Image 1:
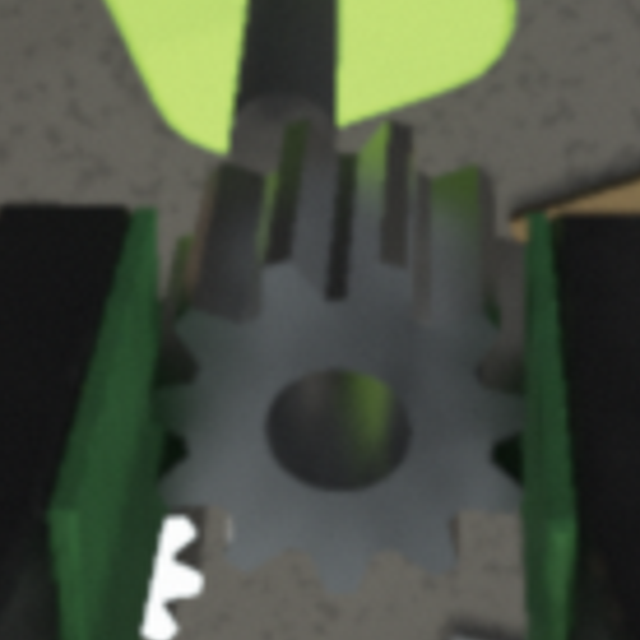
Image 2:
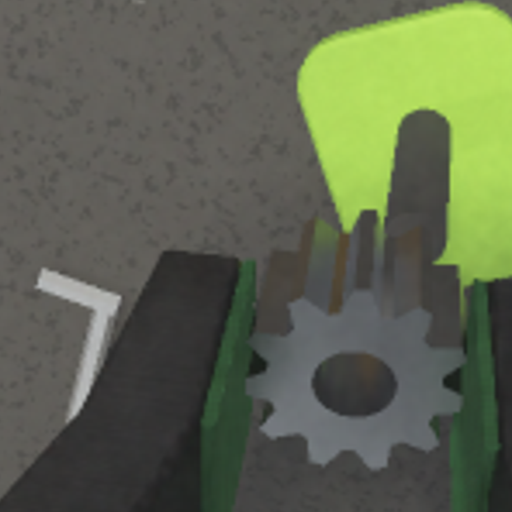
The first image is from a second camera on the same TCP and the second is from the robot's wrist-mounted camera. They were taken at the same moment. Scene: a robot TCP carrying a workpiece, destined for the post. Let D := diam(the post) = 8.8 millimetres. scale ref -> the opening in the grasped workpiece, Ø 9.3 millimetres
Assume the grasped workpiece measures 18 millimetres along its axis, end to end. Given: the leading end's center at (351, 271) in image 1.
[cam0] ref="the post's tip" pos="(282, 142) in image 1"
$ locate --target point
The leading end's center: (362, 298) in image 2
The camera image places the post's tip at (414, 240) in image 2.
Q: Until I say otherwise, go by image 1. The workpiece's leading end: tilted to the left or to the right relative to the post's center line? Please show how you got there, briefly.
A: Leading end at (351, 271)
10 mm back along its center line: (344, 357)
If it were straight, that would be at (350, 358)
The difference has a component of 6.0 px to the left
At about 14.98 px/mm, that's 6.0 / 14.98 = 0.4 mm
Its tail end leans asin(0.4 / 10) = 2° that way, so its leading end points to the right
Answer: right
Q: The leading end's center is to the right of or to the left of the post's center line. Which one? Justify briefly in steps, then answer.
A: Leading end at (351, 271), post at (282, 142)
Gap along the axis ≈ 16.7 mm
Pushed straight on, it lands at (353, 150)
Its miss has a component of 71.2 px to the right
Scale that way ≈ 12.55 px/mm
Offset = 71.2 / 12.55 = 5.7 mm
Answer: right
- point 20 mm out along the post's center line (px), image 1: (270, 290)
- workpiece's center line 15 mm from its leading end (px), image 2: (355, 371)
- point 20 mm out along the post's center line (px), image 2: (406, 323)
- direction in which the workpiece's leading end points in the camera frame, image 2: [0.05, -0.32, 0.95]
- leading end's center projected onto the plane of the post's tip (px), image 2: (373, 231)
